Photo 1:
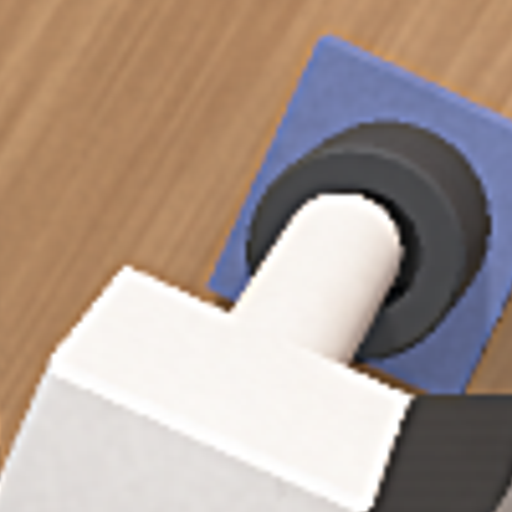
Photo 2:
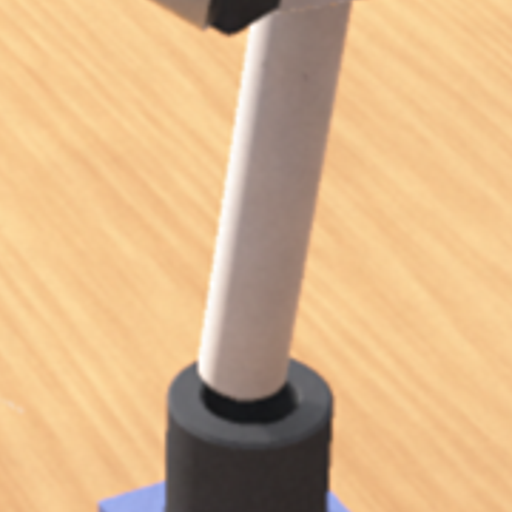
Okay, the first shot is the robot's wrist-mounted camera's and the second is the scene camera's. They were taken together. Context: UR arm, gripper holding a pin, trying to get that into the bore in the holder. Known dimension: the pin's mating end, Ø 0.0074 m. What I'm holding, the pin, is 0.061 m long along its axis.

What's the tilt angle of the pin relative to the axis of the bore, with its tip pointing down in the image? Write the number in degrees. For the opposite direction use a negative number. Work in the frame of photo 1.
-7

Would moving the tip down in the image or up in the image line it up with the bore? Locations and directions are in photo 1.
Down

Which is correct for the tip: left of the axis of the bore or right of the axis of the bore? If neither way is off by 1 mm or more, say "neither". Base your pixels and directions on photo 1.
neither
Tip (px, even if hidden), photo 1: (345, 245)
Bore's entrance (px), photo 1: (354, 255)
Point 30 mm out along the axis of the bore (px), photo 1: (272, 334)
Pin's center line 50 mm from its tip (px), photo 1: (189, 508)
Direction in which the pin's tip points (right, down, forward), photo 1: [0.04, -0.26, 0.96]
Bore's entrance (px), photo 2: (250, 395)
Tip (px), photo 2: (240, 379)
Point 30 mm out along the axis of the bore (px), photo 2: (262, 90)
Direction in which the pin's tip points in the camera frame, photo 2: [-0.23, 0.74, 0.63]
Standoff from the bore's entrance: 1.5 mm
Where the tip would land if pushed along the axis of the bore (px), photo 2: (240, 393)
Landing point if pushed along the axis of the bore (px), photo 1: (349, 242)

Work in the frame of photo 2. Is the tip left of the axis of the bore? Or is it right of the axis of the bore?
Left

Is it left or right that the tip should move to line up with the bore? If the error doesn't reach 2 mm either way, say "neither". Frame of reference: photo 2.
neither
